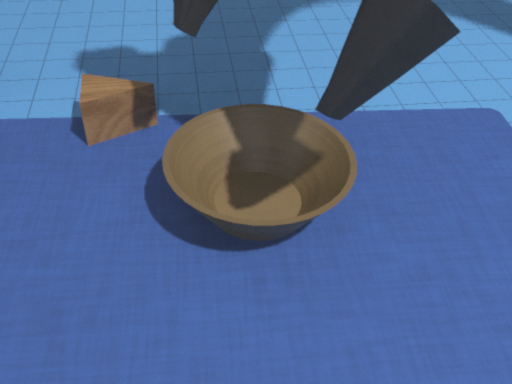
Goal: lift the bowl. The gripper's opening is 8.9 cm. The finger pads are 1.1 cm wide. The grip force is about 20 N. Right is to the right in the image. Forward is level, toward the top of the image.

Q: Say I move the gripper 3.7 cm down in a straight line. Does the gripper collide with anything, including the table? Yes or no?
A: No
